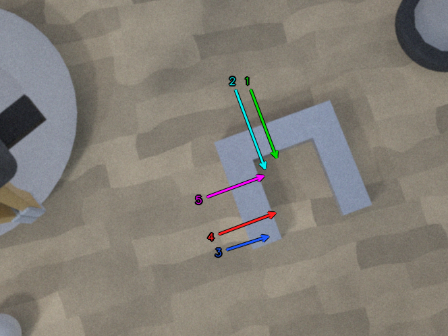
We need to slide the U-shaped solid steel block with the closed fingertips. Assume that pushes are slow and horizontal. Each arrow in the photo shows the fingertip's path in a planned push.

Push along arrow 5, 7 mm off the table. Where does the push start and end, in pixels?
From (207, 196) to (263, 176)

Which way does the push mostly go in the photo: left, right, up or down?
right

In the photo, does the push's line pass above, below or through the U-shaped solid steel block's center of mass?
Through it

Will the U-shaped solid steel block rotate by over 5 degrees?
No.
